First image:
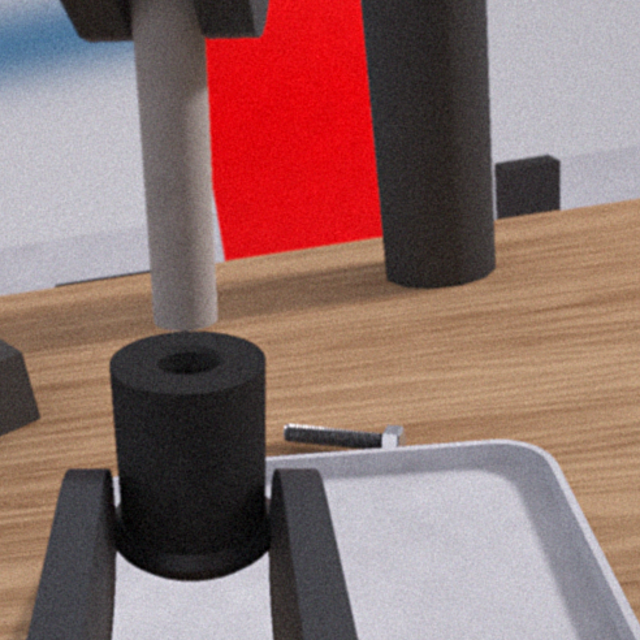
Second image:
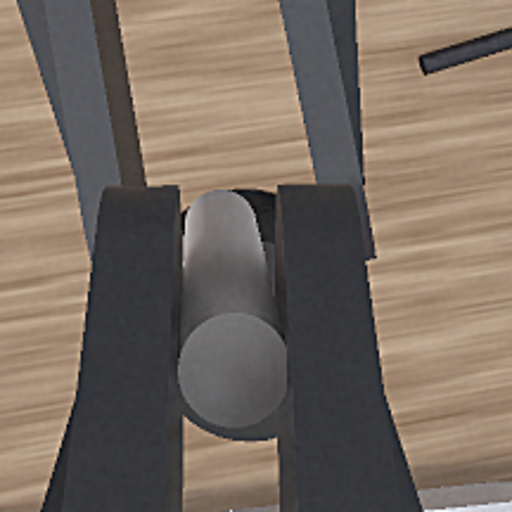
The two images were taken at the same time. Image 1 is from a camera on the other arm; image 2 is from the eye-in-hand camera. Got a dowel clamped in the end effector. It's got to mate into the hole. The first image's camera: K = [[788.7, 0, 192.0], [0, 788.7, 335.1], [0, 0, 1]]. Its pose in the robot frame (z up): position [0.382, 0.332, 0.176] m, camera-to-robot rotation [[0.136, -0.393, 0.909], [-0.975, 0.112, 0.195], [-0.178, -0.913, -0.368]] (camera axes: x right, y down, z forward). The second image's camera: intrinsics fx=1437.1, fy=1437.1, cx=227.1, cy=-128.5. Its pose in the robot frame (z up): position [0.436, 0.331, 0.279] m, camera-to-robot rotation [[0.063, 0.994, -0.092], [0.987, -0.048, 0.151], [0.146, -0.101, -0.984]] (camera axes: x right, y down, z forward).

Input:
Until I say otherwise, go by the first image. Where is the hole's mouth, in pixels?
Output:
(187, 359)
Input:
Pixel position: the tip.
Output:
(185, 319)
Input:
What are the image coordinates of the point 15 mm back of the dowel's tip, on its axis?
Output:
(177, 171)
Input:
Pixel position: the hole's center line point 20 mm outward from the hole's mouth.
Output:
(180, 197)
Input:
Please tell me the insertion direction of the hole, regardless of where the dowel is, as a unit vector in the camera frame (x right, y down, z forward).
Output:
[0.03, 0.93, 0.37]
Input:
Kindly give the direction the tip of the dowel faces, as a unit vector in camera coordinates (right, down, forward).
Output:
[0.05, 0.93, 0.37]
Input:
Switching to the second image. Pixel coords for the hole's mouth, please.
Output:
(249, 340)
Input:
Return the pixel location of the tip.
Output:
(220, 225)
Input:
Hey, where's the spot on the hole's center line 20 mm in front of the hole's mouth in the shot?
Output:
(254, 401)
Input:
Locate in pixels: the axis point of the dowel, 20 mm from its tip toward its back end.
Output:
(224, 271)
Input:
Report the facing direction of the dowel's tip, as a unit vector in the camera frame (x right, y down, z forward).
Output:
[-0.02, 0.07, 1.00]
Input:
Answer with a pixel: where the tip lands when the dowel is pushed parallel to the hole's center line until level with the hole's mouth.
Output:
(220, 207)
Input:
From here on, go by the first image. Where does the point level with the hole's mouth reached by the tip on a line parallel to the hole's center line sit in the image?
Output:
(189, 408)
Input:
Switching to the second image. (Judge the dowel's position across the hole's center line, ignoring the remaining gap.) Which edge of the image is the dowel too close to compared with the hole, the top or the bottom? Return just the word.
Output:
top
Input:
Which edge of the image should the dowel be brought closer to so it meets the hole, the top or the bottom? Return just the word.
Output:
bottom
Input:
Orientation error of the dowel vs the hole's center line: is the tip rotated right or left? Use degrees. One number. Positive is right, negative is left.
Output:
-1
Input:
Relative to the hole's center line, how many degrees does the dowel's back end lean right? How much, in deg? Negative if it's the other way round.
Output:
1
